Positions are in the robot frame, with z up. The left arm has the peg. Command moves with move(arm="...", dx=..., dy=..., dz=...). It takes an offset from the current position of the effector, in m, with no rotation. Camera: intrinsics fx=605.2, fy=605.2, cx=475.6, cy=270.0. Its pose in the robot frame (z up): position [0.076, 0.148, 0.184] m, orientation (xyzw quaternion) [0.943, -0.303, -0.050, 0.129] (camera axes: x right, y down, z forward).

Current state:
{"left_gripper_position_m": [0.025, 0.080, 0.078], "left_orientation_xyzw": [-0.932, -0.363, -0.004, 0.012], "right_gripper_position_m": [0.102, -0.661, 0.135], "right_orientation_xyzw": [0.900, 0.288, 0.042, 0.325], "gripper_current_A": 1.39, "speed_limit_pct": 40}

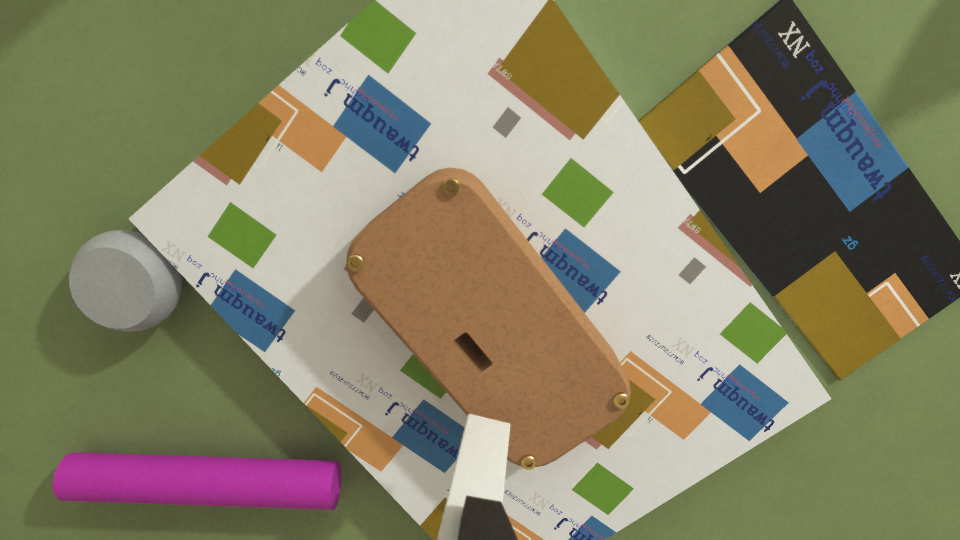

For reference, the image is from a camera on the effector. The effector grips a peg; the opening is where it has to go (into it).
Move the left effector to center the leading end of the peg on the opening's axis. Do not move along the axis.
move(arm="left", dx=0.007, dy=0.017, dz=0.000)

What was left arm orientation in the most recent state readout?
[-0.932, -0.363, -0.004, 0.012]
